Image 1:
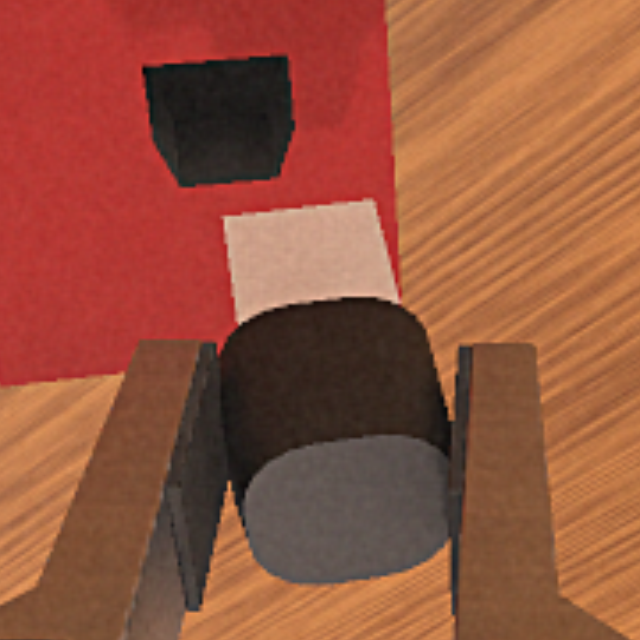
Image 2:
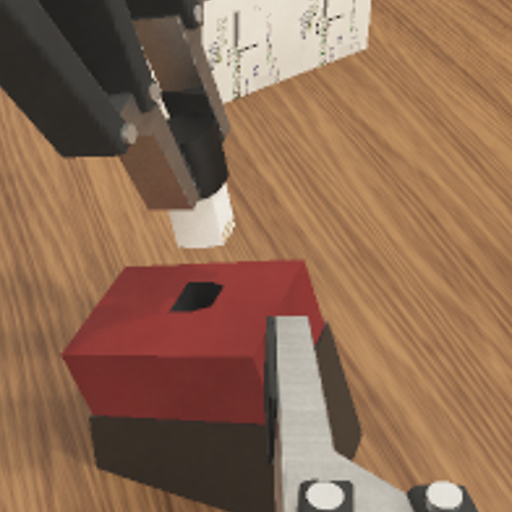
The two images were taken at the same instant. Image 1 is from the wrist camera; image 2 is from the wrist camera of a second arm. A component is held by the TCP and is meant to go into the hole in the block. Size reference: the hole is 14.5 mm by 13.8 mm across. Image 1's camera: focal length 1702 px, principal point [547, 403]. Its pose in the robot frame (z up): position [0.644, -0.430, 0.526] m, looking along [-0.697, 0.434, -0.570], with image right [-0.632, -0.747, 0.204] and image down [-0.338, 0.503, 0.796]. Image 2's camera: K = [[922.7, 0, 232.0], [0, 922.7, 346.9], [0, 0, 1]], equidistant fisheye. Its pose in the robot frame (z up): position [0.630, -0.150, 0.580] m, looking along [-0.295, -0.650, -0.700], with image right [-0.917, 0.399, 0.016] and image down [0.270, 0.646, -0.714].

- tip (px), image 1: [304, 263]
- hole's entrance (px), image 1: [222, 123]
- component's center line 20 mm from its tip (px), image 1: [330, 395]
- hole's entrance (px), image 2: [198, 296]
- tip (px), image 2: [208, 234]
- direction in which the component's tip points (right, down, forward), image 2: [0.19, 0.75, 0.63]
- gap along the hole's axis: 17.9 mm
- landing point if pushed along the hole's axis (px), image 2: [227, 283]
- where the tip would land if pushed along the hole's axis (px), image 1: [287, 182]
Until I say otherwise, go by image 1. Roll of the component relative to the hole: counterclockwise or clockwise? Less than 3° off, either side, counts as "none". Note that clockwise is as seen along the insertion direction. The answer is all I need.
none
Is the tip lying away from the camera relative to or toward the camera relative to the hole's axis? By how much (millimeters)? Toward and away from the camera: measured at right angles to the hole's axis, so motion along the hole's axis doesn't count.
7.8 mm away
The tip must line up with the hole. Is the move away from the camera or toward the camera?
toward
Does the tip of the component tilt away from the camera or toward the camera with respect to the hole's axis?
toward
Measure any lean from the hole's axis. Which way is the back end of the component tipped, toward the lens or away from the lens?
Away from the lens
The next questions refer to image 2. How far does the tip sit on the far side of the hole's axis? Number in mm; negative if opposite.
0.6
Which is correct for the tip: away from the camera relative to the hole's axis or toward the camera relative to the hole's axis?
away
